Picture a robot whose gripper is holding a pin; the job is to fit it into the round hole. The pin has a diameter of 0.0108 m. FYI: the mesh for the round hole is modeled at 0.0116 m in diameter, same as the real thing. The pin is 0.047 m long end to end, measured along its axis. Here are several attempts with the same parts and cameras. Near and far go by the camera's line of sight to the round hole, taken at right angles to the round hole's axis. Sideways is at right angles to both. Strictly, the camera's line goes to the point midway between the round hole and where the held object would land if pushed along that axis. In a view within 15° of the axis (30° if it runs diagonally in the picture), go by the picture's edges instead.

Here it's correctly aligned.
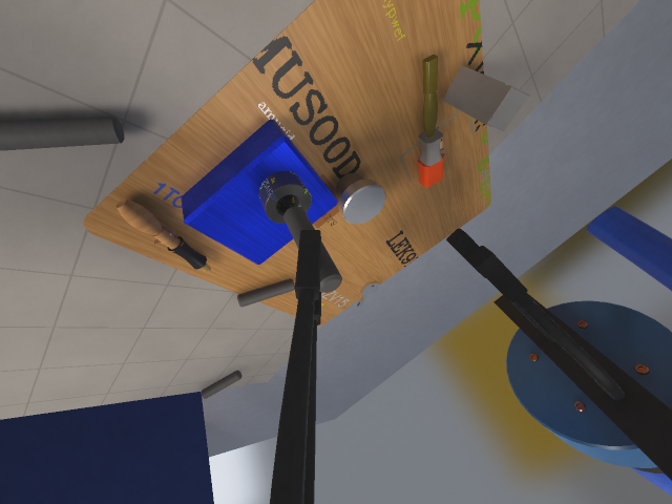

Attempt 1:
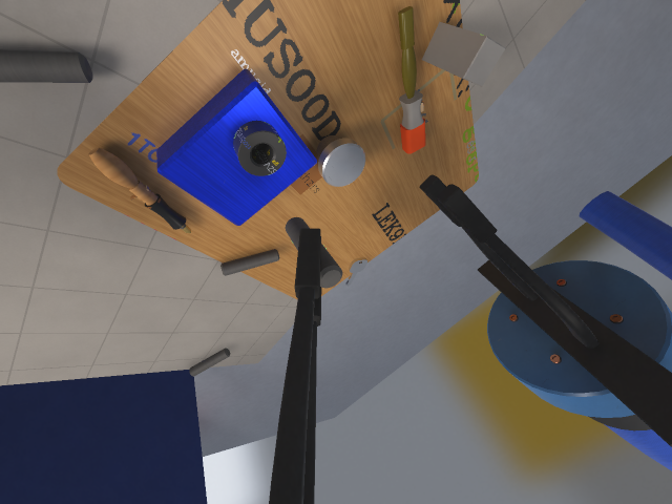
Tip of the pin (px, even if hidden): (294, 225)

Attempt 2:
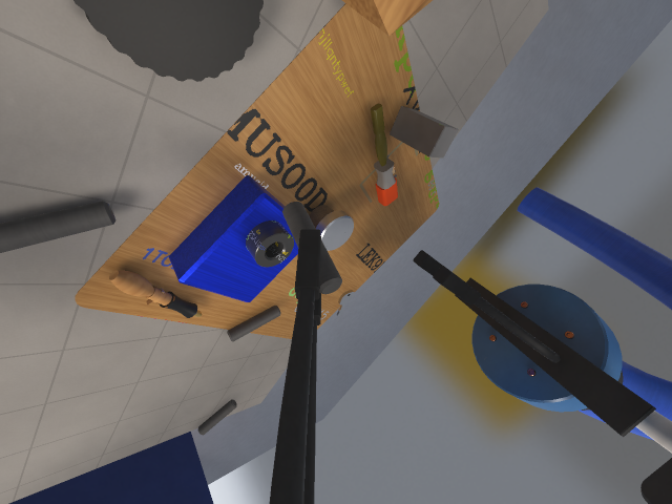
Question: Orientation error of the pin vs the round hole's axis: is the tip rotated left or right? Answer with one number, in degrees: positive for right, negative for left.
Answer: +13
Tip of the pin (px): (292, 208)

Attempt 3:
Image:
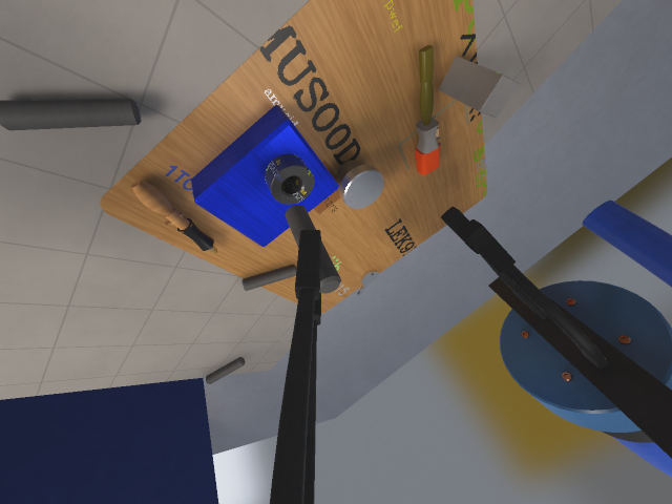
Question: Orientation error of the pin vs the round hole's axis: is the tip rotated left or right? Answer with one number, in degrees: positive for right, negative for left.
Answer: +2
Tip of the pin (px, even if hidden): (295, 211)

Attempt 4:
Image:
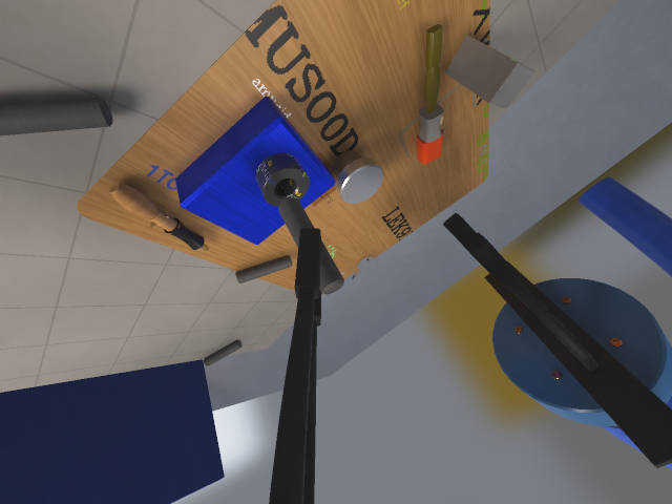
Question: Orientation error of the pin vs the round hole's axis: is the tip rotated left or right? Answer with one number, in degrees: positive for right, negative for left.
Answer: -2
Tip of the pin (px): (288, 204)

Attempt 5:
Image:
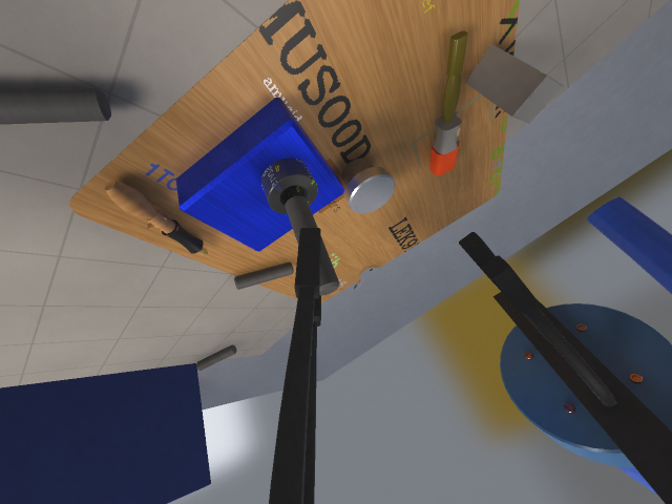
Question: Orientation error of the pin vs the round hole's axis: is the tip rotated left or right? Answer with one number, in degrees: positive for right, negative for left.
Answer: +3
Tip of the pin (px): (295, 201)

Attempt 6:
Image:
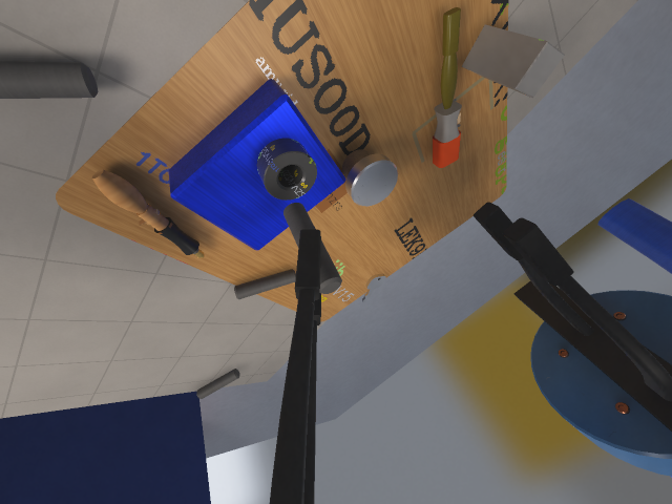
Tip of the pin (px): (293, 209)

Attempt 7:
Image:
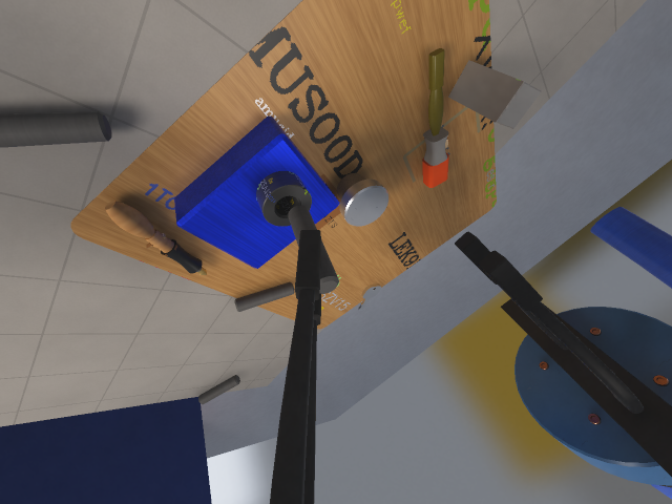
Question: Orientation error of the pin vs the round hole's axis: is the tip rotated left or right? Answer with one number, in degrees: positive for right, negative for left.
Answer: +5
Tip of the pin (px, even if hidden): (298, 212)
